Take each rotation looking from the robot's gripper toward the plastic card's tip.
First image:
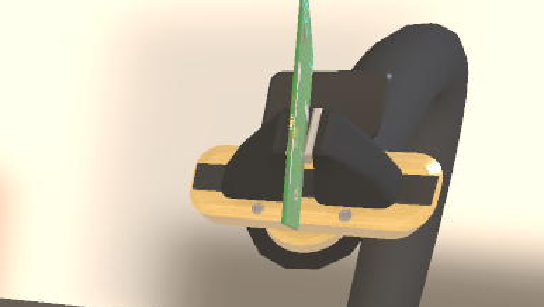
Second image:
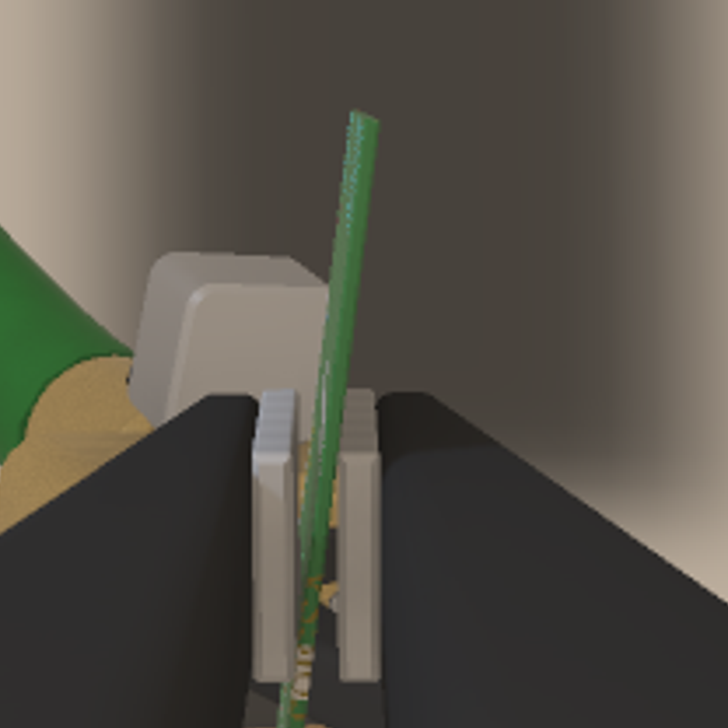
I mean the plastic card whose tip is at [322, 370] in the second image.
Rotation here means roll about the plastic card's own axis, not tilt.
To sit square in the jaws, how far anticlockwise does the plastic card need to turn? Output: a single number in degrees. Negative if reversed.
7
